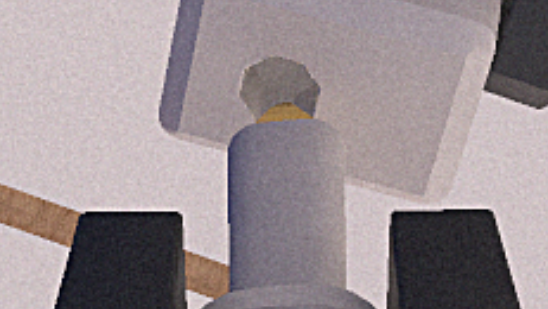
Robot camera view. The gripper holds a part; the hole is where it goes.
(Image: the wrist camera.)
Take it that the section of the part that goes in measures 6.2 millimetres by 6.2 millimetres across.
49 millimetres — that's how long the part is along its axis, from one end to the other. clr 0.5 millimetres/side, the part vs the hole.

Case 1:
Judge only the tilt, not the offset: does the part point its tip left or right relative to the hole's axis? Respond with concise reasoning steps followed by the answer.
Tip at (286, 113)
20 mm back along its center line: (287, 245)
If it were straight, that would be at (247, 236)
The difference has a component of 40.2 px right
At about 12.07 px/mm, that's 40.2 / 12.07 = 3.3 mm
Its tail end leans asin(3.3 / 20) = 9° that way, so its tip points left
Answer: Left
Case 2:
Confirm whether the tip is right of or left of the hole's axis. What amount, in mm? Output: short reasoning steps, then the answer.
Tip at (286, 113), hole at (278, 92)
Gap along the axis ≈ 2.3 mm
Pushed straight in, it lands at (290, 101)
Its miss has a component of 13.5 px right
Scale that way ≈ 10.73 px/mm
Offset = 13.5 / 10.73 = 1.3 mm
Answer: 1.3 mm right
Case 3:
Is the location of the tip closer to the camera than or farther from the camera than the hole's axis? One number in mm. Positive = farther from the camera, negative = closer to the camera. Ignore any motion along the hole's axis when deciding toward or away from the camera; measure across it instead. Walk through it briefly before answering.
Tip at (286, 113), hole at (278, 92)
Gap along the axis ≈ 2.3 mm
Pushed straight in, it lands at (290, 101)
Its miss has a component of 4.8 px farther from the camera
Scale that way ≈ 9.17 px/mm
Offset = 4.8 / 9.17 = 0.5 mm
Answer: 0.5
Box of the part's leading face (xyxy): [272, 102, 300, 125]
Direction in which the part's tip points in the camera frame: [0.00, -0.58, 0.82]
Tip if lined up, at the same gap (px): (274, 105)
